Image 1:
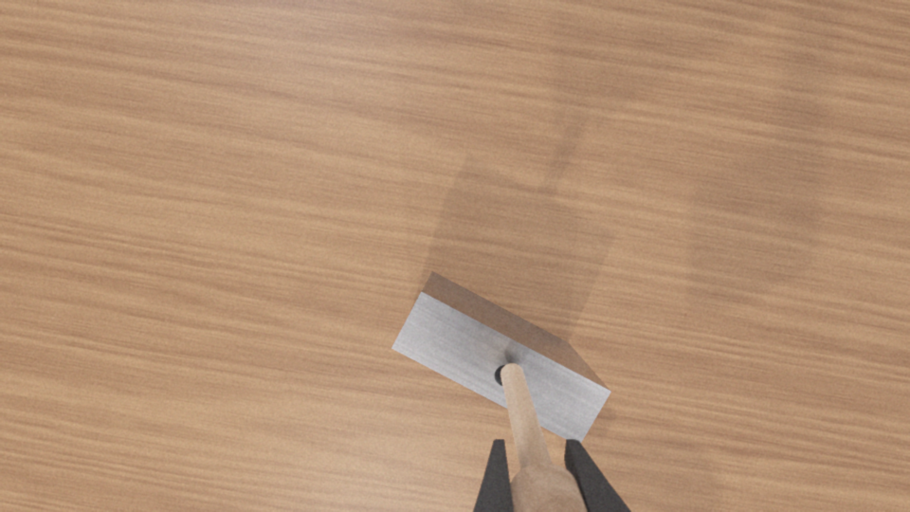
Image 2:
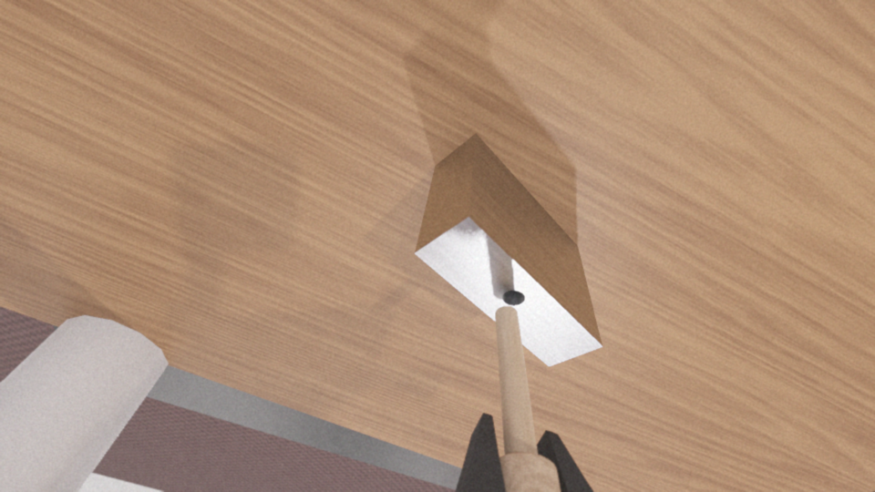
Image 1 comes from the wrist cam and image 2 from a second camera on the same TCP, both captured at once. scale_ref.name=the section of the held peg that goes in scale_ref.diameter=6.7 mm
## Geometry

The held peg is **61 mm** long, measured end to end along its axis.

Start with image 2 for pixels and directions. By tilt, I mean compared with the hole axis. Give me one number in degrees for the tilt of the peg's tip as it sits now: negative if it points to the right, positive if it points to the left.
+3°
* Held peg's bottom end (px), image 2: [506, 314]
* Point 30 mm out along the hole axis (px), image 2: [518, 390]
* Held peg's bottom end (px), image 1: [512, 373]

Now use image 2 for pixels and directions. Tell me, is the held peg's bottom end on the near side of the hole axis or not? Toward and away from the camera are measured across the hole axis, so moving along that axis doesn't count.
No

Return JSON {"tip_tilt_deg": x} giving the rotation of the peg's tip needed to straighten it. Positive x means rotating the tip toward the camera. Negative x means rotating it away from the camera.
{"tip_tilt_deg": 7}

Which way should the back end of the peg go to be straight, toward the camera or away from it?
Away from the camera, by 7°.
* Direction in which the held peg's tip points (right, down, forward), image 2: [0.08, -0.54, 0.84]
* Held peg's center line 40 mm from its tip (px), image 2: [520, 446]
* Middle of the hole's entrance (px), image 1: [505, 375]
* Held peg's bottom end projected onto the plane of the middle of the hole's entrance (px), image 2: [506, 301]
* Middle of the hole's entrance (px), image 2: [513, 298]
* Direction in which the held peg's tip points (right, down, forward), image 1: [0.01, -0.21, 0.98]
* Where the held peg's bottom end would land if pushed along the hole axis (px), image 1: [510, 368]
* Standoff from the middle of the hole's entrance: 4.8 mm
